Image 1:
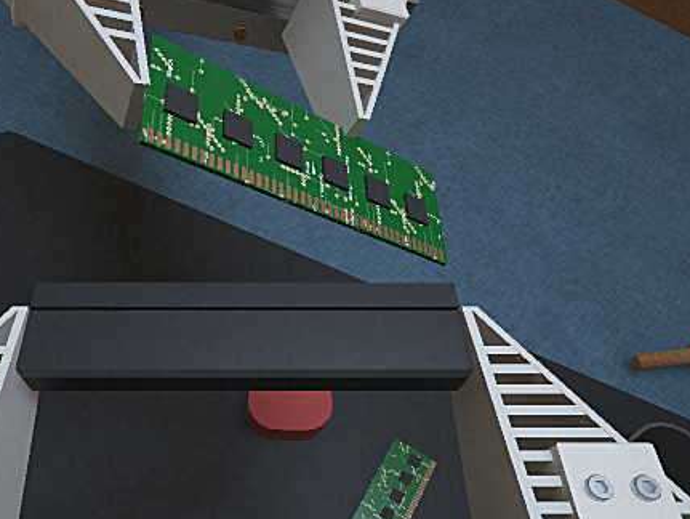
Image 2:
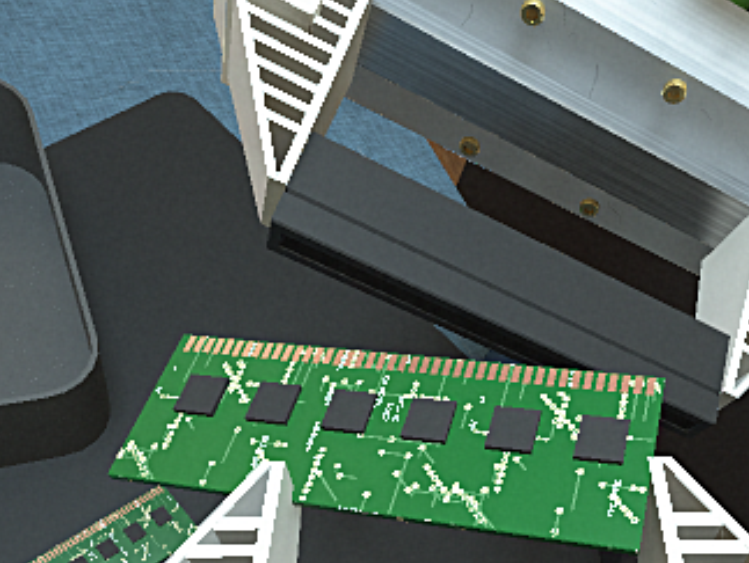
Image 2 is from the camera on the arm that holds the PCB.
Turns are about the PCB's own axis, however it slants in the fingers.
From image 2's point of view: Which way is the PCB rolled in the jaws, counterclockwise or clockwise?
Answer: Counterclockwise
